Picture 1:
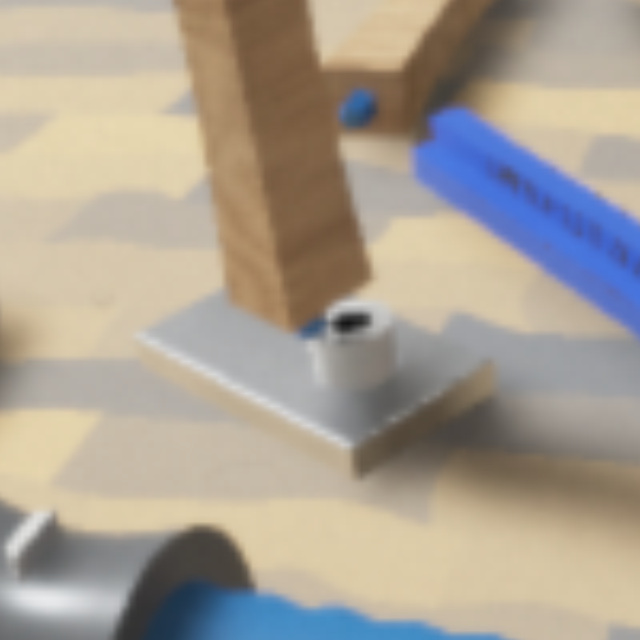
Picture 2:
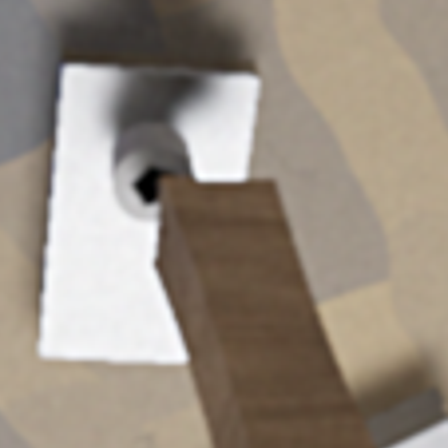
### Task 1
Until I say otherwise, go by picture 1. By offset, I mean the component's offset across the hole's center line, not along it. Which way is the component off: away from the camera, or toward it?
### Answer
toward

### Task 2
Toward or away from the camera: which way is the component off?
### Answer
Toward the camera

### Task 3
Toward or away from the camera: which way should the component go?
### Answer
Away from the camera

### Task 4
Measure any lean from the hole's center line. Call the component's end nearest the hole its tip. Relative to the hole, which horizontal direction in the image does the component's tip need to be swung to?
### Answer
Left

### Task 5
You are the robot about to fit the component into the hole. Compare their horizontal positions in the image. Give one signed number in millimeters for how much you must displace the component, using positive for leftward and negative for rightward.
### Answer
-5 mm

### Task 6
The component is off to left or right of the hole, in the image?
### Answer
Left

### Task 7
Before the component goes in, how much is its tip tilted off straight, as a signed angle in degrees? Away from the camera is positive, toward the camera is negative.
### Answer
+2°

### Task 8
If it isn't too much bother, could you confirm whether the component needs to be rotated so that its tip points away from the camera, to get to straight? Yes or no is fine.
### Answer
No
